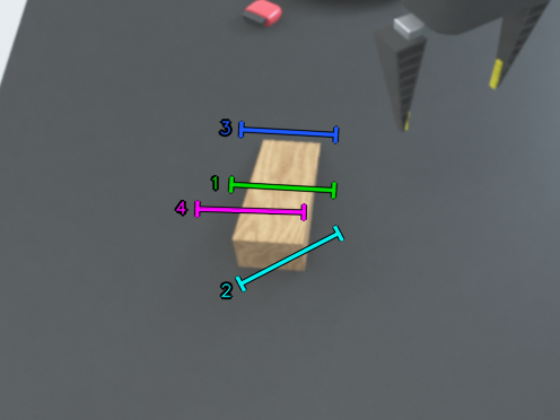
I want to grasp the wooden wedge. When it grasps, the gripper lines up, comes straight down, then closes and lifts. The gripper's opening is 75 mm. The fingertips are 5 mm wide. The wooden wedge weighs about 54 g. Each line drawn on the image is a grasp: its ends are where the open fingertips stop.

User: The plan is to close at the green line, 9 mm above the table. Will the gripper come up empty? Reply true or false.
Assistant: false
